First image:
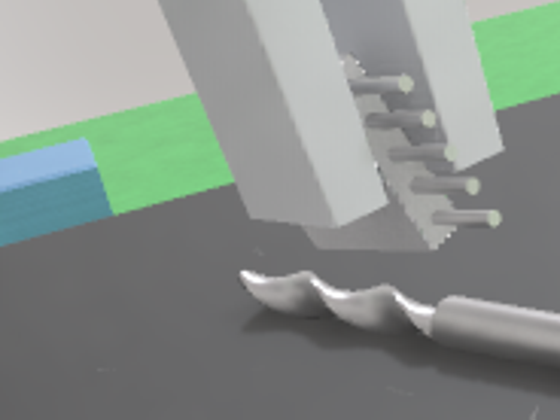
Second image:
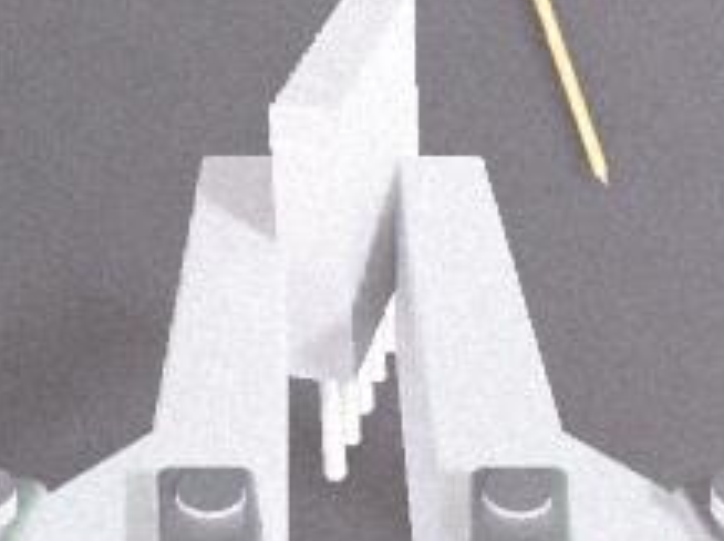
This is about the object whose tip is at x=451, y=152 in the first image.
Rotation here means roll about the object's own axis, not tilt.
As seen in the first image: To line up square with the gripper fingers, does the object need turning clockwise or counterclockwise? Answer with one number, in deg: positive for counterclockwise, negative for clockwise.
-16
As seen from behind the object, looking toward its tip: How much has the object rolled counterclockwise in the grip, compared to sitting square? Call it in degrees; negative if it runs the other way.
-16
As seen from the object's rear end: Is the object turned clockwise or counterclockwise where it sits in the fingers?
clockwise
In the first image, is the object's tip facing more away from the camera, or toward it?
toward
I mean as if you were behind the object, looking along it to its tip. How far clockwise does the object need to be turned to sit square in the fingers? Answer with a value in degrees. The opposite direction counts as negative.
-16
